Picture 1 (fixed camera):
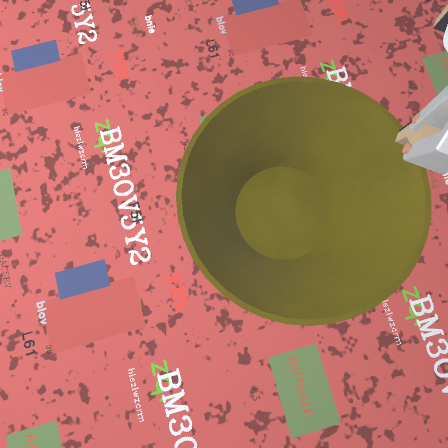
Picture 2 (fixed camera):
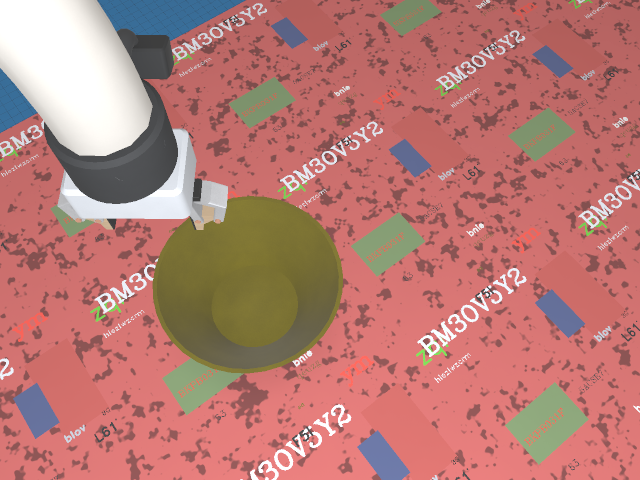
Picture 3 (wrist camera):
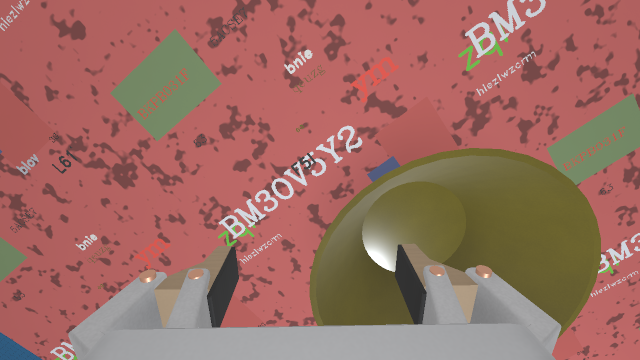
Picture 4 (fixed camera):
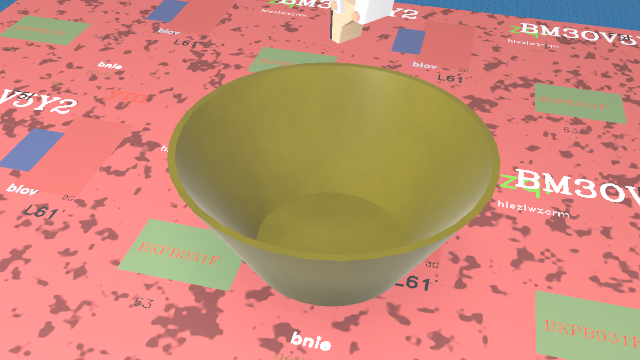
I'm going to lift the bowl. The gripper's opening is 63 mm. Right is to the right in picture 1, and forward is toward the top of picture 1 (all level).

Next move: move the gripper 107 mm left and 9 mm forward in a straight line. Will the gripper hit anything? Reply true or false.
false
